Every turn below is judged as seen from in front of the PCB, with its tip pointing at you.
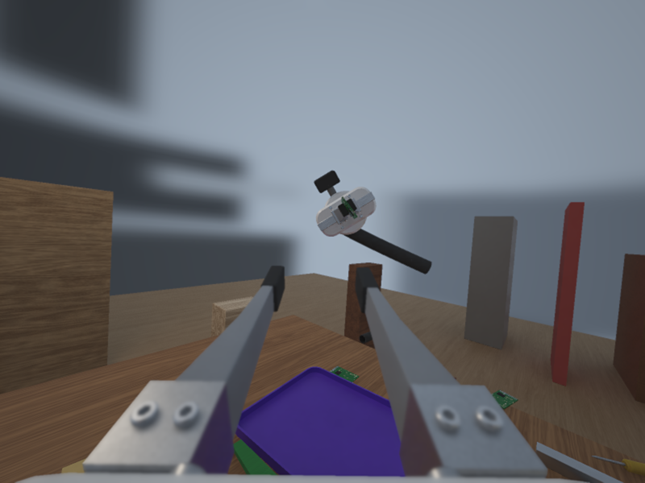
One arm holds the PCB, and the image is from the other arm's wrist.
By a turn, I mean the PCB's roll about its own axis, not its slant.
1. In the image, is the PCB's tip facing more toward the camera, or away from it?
toward
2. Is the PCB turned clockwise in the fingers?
no
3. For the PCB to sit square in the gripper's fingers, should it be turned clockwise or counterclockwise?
clockwise
